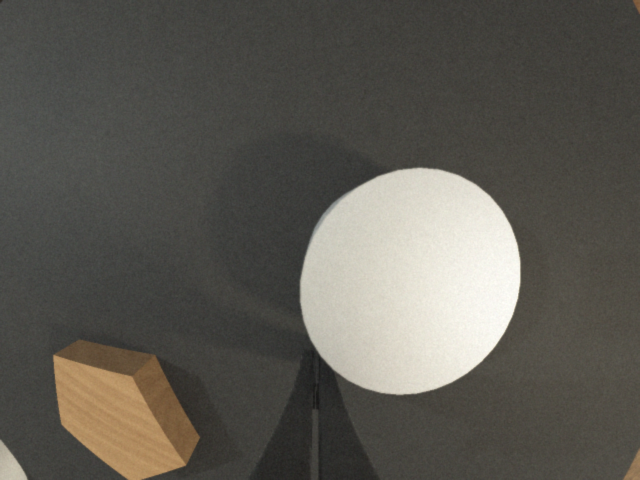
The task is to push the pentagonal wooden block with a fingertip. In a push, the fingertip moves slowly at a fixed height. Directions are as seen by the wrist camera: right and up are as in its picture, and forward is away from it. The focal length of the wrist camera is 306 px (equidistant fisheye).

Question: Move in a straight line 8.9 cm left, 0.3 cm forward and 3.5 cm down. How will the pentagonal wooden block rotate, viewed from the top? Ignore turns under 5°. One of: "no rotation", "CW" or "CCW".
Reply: no rotation
